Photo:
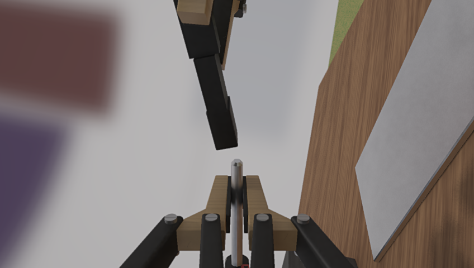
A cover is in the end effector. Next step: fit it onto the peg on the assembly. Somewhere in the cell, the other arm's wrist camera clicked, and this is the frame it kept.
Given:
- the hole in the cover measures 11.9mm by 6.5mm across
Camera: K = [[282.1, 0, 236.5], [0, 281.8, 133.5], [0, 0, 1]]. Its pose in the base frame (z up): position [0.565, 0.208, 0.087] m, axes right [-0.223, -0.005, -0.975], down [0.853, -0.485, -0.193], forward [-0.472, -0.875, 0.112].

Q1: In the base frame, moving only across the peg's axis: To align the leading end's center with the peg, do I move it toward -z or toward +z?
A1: -z

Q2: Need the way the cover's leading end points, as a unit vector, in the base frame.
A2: [0.46, -0.84, -0.30]

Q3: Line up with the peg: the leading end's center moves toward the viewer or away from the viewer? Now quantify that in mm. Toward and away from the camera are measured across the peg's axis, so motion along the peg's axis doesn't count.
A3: away, 1.9 mm

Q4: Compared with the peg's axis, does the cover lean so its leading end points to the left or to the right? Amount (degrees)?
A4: right, 11.3°

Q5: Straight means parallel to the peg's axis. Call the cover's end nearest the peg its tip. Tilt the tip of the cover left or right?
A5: Left

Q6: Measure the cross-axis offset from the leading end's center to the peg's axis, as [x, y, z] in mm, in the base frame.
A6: [-2.2, -1.6, -4.2]

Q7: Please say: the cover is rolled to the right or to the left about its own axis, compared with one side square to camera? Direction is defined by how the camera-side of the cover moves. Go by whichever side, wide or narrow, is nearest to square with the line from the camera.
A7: left

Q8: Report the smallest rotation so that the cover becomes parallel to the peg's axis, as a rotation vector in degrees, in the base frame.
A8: [-2, -9, 22]

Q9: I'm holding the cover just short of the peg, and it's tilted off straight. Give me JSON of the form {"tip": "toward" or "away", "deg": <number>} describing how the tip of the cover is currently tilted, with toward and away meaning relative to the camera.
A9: {"tip": "away", "deg": 21.5}

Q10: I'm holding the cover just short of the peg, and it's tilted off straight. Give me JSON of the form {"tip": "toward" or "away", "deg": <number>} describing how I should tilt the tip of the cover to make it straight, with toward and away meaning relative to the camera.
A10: {"tip": "toward", "deg": 21.5}

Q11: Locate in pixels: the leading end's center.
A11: (227, 140)

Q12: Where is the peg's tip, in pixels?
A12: (236, 160)

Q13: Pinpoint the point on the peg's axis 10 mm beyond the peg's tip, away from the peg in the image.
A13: (236, 140)

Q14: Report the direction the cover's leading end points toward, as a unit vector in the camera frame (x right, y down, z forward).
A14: [0.19, 0.86, 0.48]

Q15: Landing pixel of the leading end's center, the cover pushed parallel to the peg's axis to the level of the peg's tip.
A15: (227, 161)
